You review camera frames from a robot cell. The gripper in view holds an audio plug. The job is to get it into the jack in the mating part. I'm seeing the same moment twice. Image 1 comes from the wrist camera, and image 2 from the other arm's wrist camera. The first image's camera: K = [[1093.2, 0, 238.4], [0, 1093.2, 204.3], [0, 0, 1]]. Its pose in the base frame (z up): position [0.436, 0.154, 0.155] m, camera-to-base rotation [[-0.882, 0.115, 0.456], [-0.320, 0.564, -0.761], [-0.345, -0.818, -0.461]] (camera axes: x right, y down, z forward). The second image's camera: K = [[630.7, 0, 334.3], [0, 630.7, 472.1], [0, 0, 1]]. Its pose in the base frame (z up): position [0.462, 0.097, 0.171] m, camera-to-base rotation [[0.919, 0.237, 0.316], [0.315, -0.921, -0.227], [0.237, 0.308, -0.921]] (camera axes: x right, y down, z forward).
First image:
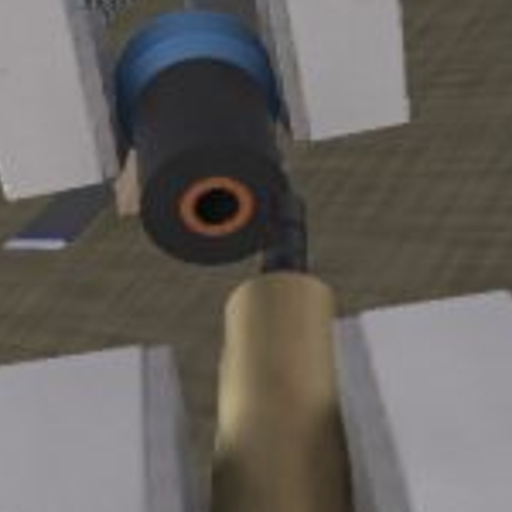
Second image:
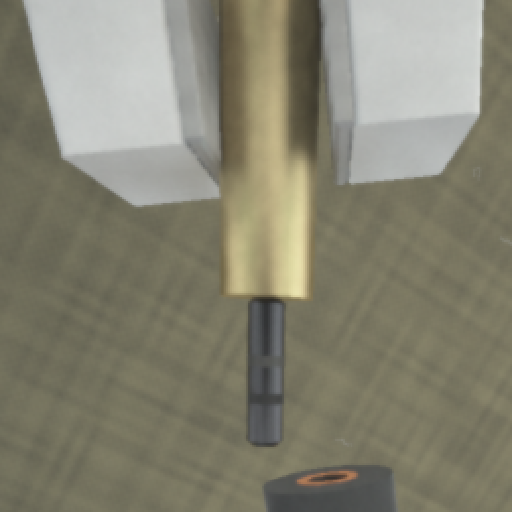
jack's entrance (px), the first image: [216, 206]
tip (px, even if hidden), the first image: [285, 205]
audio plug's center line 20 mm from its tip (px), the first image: [283, 376]
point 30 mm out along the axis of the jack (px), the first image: [264, 473]
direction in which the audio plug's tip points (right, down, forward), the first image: [0.04, -0.59, 0.81]
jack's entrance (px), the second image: [327, 478]
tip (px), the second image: [264, 445]
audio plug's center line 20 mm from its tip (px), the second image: [267, 230]
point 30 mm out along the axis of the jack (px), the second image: [287, 169]
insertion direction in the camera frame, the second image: [0.12, 0.98, 0.18]
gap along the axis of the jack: 5 mm
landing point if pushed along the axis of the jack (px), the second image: [270, 489]
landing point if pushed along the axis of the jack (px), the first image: [277, 174]
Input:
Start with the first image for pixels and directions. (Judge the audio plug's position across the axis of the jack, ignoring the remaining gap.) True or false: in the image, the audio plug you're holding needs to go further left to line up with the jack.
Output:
True
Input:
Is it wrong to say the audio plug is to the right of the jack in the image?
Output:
No
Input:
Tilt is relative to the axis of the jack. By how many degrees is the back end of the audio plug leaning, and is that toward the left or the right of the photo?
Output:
9°, toward the left.
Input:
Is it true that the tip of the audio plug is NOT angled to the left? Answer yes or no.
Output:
yes
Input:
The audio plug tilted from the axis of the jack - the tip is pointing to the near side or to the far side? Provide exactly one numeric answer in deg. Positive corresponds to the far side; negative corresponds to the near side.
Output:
2
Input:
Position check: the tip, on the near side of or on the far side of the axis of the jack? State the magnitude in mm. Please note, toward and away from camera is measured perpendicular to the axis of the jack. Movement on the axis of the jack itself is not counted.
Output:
near side, 2 mm
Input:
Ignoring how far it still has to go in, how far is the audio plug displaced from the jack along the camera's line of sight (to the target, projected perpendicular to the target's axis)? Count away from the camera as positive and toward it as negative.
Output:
-2 mm
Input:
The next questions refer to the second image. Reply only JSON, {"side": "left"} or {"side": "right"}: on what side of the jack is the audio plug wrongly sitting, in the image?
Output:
{"side": "left"}
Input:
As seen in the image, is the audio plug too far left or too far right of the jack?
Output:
Too far left
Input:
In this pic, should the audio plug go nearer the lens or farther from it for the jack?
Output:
Farther
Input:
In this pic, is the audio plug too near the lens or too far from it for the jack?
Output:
Too near
